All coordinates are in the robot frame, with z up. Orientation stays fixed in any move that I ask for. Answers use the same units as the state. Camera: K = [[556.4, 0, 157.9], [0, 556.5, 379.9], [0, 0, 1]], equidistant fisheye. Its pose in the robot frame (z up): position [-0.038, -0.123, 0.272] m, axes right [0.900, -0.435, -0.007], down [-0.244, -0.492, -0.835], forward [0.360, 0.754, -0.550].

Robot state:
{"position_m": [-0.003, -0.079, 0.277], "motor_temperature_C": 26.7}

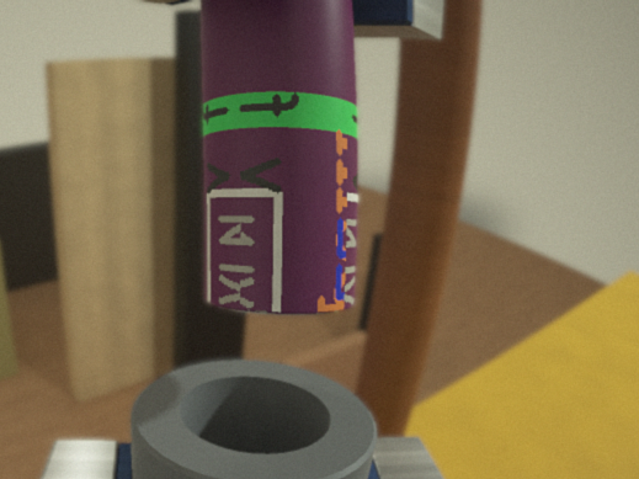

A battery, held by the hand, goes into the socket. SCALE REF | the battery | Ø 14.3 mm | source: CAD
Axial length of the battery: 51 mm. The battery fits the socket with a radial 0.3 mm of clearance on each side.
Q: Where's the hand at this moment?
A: [-0.003, -0.079, 0.277]
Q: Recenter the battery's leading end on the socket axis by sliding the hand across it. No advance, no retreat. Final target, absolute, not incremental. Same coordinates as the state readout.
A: [-0.006, -0.081, 0.277]
